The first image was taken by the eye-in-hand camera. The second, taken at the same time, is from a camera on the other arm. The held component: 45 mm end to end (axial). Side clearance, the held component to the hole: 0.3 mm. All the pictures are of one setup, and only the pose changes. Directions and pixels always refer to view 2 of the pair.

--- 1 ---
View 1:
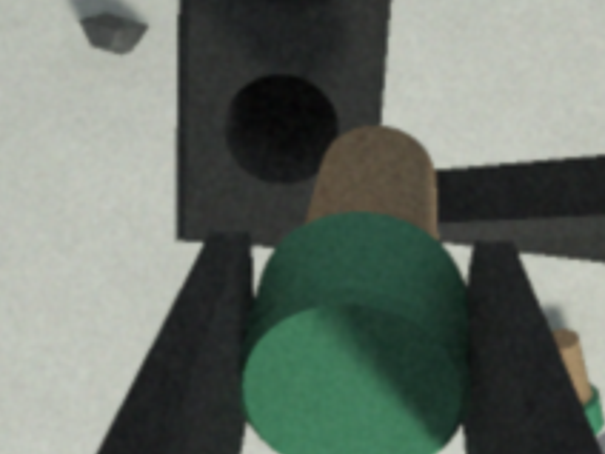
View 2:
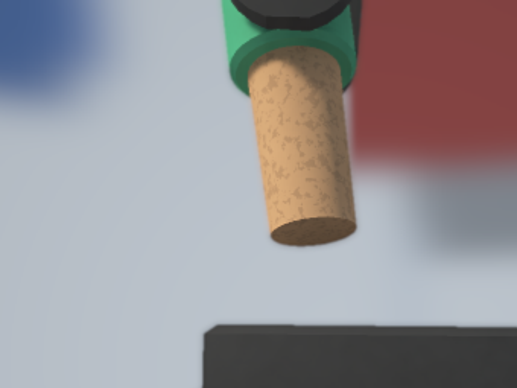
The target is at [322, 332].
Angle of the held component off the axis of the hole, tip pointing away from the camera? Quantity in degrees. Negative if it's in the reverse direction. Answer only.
-3.2

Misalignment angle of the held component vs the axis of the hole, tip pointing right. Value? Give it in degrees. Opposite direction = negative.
+7.7

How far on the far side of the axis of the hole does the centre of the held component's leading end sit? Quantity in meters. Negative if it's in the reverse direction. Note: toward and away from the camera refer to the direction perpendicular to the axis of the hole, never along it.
-0.014

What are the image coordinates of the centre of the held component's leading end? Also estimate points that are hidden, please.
[313, 232]

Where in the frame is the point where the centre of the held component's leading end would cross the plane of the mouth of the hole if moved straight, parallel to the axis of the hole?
[312, 323]

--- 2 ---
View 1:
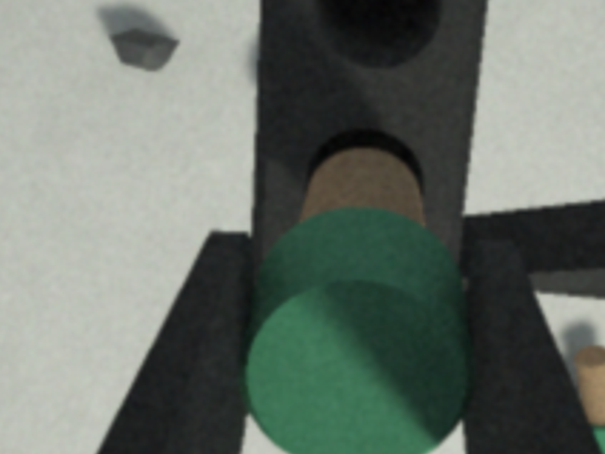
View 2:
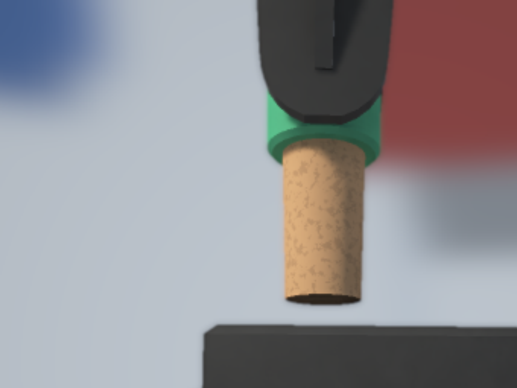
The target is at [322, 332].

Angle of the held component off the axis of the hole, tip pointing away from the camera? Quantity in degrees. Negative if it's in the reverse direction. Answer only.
-0.1

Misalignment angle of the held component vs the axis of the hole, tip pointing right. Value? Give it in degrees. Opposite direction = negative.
+0.5

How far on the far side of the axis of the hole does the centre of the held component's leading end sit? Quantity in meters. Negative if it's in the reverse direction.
0.000

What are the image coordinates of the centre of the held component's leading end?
[323, 300]

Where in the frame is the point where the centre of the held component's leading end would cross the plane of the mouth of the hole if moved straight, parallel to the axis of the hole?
[322, 332]
